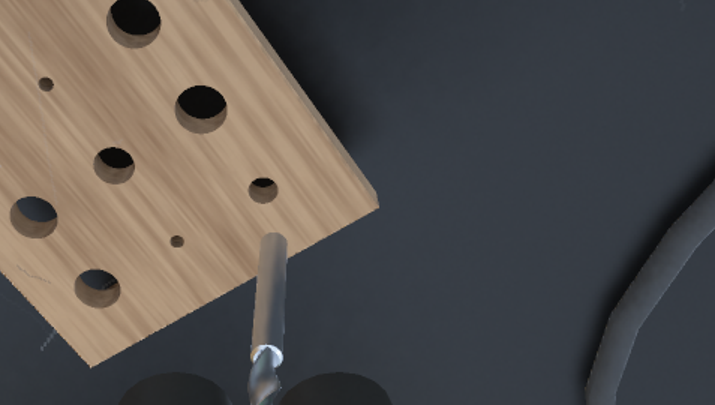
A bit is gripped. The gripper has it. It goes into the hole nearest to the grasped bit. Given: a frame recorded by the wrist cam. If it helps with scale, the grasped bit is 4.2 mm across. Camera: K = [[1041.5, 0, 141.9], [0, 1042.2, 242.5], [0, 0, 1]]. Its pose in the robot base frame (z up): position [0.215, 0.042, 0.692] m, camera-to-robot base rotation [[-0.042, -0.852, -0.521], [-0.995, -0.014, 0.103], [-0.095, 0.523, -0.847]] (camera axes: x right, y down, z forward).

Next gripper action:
Swing the bit's rear end 3° to the right, pivoting on its leading end. Move the bit 1.6 mm to the left and 1.7 mm nearer to the camera. Then push it straight in.

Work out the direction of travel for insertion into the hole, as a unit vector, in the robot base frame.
[0.00, 0.00, -1.00]

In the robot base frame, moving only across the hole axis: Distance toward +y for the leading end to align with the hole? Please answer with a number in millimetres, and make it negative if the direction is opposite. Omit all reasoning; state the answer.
1.6

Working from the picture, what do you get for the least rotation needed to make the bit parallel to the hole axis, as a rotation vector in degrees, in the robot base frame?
[3, 0, 0]

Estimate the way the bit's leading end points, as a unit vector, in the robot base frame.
[0.00, -0.04, -1.00]

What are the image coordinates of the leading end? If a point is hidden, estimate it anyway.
(273, 242)

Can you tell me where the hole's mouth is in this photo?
(263, 190)

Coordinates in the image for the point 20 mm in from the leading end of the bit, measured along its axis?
(269, 318)

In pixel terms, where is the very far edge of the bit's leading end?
(273, 251)

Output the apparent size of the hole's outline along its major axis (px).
30

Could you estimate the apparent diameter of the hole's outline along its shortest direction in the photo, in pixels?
26

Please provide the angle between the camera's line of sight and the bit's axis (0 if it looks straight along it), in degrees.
31

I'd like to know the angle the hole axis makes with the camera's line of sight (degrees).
29

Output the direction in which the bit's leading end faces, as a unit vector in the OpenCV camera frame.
[0.14, -0.52, 0.84]

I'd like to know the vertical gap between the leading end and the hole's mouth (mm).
13.5

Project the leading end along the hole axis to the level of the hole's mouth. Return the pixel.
(272, 199)

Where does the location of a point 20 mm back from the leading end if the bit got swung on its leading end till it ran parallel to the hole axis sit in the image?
(275, 318)
